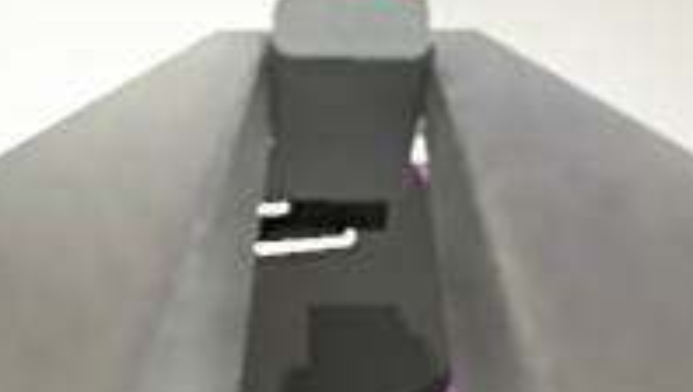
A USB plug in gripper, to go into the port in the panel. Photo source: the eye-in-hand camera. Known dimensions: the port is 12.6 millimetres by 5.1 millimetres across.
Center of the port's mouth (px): x=301, y=225
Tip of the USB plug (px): x=336, y=214
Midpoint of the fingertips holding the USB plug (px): x=346, y=80
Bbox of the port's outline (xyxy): [254, 205, 348, 246]
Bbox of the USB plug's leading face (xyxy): [287, 196, 385, 231]
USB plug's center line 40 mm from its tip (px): x=349, y=46
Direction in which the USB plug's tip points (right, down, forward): [-0.04, 0.53, 0.85]
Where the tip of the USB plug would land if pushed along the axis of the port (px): x=330, y=272
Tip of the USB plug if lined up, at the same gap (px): x=304, y=162
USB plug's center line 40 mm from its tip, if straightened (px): x=355, y=33
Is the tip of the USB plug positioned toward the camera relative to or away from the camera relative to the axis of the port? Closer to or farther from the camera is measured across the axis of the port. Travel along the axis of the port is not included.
Toward
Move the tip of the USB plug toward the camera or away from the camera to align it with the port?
Away
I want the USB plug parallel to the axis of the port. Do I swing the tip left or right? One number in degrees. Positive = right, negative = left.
-1
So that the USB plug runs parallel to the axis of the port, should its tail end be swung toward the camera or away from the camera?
Away
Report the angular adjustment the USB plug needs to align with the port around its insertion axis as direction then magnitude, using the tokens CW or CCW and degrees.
CCW 7
